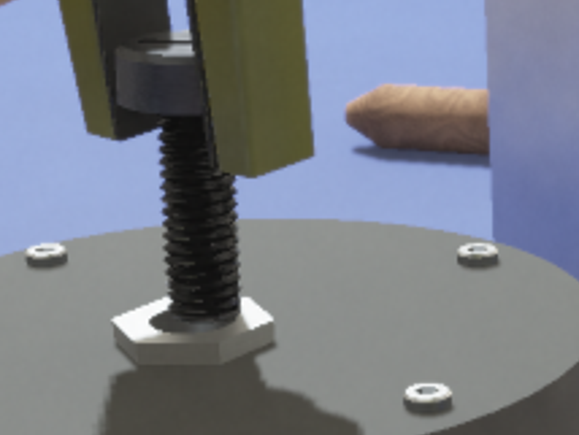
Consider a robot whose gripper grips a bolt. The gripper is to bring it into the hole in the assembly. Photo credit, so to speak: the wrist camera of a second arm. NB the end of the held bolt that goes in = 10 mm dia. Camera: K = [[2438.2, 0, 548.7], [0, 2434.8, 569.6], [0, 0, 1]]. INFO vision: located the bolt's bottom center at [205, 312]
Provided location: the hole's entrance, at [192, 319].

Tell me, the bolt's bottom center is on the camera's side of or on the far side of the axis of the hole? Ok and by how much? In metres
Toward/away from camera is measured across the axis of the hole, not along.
Far side, 0.001 m
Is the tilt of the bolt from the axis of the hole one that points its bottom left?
Yes
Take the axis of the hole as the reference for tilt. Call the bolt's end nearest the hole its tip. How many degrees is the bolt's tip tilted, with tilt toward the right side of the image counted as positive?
-2°
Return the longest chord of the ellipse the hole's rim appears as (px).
89 px
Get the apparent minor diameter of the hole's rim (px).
28 px
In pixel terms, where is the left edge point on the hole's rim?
[148, 322]
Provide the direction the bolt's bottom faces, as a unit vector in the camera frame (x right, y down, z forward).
[0.00, 0.92, 0.39]
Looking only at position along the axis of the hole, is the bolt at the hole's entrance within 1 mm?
Yes
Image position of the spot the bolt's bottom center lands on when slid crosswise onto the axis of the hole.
[192, 316]
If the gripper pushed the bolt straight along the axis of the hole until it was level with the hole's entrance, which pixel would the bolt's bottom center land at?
[205, 315]
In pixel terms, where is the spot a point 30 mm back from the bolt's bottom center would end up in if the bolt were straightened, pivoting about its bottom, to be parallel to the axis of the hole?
[184, 84]
